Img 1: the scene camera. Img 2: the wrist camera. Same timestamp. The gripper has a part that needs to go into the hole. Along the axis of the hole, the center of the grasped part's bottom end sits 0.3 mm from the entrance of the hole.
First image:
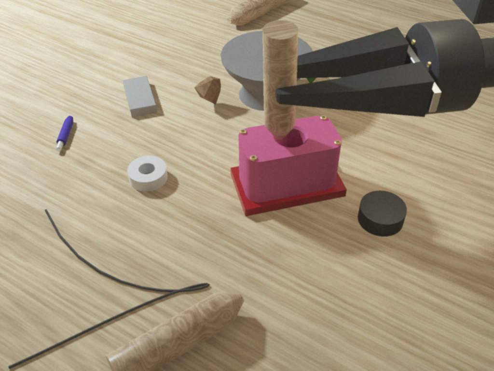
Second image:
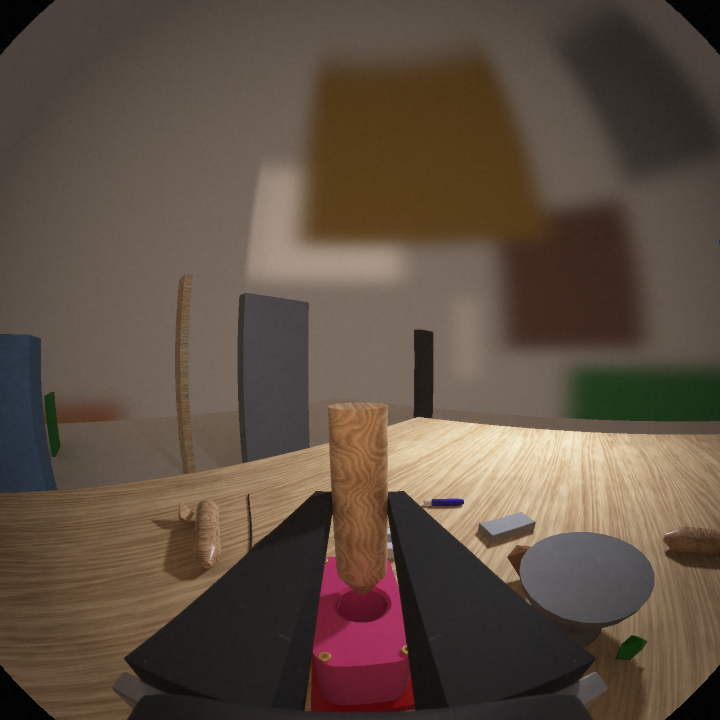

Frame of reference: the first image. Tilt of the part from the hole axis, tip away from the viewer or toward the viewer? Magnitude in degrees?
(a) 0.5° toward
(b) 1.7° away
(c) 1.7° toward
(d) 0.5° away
b

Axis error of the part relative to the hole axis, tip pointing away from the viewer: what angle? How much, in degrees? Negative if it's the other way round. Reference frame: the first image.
1.7

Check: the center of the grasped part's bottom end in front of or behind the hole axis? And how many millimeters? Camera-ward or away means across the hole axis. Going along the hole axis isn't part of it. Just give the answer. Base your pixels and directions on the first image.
in front, 2.1 mm

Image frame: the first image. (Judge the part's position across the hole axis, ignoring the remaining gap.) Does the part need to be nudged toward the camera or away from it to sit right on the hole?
Away from it
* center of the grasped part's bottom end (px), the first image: [279, 136]
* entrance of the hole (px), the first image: [290, 136]
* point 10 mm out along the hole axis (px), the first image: [291, 127]
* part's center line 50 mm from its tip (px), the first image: [279, 90]
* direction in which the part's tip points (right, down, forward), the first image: [0.04, 0.69, 0.72]
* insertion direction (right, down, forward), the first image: [0.01, 0.71, 0.71]
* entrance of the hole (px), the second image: [361, 602]
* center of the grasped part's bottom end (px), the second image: [362, 590]
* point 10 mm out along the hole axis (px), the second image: [362, 590]
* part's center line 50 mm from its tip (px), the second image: [360, 517]
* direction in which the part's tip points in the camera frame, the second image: [0.02, 1.00, -0.03]
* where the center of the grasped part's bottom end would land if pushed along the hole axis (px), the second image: [362, 590]
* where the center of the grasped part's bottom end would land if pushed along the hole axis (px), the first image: [279, 137]
